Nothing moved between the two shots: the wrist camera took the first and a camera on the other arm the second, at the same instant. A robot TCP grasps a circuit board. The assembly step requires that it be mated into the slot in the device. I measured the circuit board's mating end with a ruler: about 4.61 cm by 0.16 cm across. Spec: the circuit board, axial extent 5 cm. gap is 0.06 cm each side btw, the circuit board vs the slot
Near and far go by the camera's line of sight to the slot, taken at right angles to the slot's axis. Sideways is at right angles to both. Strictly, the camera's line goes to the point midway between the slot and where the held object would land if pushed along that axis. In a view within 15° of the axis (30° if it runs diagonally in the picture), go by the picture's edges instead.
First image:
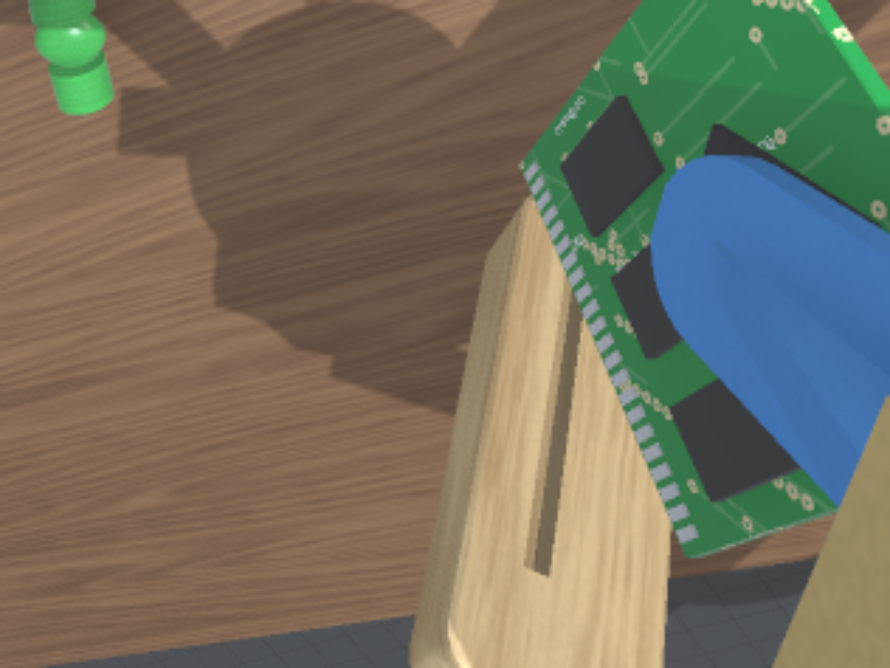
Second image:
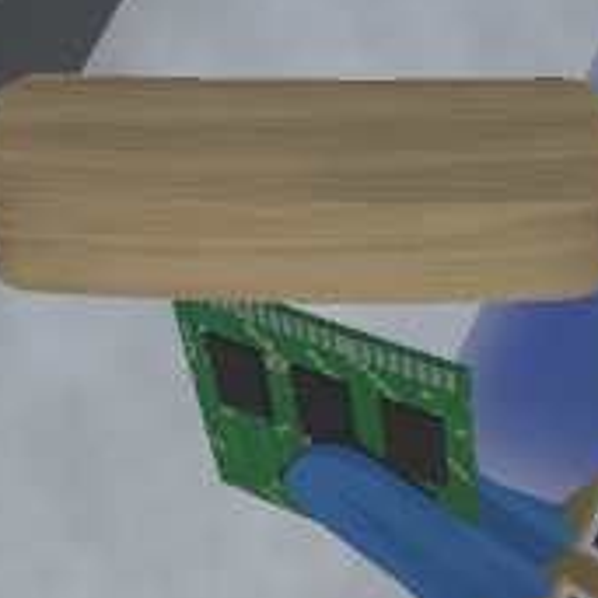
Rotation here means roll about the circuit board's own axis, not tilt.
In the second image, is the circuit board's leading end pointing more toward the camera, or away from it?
toward

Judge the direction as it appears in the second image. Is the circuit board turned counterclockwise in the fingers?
no

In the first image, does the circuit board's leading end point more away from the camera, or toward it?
away

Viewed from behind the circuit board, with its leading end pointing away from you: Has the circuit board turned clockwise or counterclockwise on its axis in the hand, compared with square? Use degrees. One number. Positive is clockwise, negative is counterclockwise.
-5
